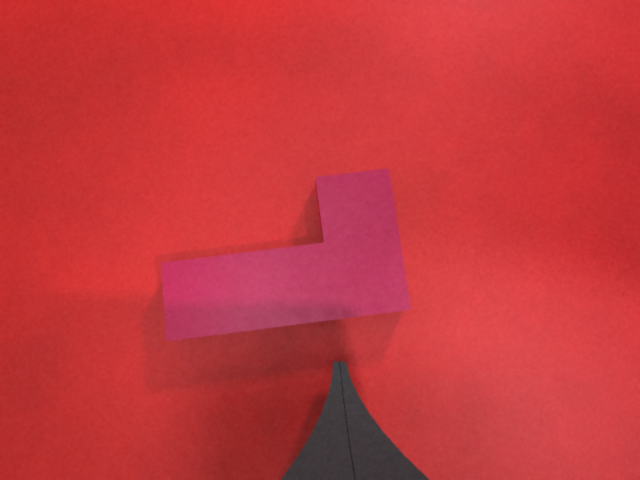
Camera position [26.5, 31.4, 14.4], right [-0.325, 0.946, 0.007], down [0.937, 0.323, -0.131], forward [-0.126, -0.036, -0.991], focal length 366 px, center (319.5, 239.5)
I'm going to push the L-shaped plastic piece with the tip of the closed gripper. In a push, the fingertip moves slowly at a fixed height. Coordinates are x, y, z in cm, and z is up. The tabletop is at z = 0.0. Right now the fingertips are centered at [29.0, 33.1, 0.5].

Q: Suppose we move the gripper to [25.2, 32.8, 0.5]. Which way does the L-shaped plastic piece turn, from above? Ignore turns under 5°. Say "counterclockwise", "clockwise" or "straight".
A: counterclockwise

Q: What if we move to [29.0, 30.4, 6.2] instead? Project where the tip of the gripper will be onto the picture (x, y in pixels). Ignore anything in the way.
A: [234, 382]
